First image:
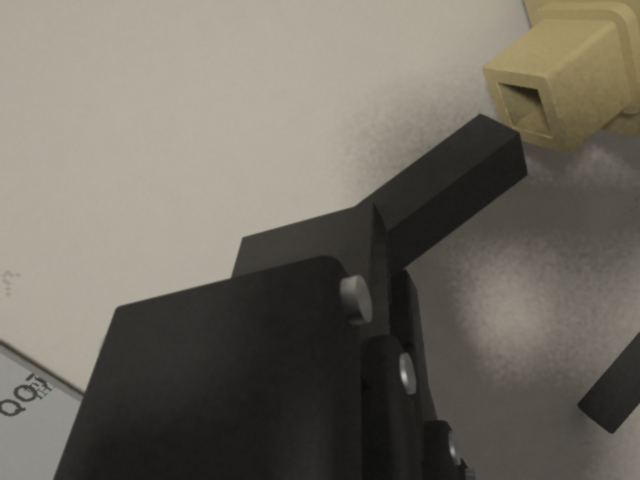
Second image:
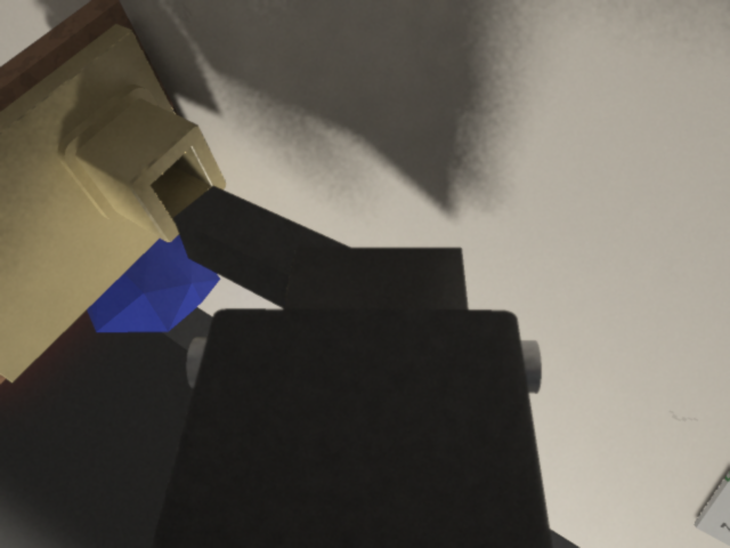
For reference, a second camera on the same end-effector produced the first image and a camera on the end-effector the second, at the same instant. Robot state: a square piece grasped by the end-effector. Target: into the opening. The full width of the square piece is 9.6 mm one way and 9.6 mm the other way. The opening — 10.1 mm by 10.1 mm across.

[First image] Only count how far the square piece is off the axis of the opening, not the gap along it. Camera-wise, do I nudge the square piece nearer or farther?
farther
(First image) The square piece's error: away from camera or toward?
Toward the camera.
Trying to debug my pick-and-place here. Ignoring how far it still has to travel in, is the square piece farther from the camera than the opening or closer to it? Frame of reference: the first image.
Closer
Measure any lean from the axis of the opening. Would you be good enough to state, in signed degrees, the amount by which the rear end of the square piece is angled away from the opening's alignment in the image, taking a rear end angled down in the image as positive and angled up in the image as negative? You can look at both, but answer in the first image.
-2°
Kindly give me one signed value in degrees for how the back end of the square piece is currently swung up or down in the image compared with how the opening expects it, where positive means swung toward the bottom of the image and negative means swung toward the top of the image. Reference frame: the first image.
-2°
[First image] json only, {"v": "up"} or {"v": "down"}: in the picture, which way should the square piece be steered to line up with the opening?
{"v": "up"}
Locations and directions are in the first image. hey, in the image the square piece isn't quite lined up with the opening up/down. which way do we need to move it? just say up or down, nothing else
up
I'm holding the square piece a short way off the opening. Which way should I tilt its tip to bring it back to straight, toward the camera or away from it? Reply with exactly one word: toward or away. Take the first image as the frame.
away
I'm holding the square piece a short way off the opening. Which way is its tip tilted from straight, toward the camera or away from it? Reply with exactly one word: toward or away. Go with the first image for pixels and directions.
toward
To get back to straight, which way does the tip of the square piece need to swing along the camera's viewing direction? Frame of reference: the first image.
Away from the camera
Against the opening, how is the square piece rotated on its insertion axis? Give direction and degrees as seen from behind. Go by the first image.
Clockwise 10°
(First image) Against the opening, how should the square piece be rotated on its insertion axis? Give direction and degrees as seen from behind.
Anticlockwise 10°
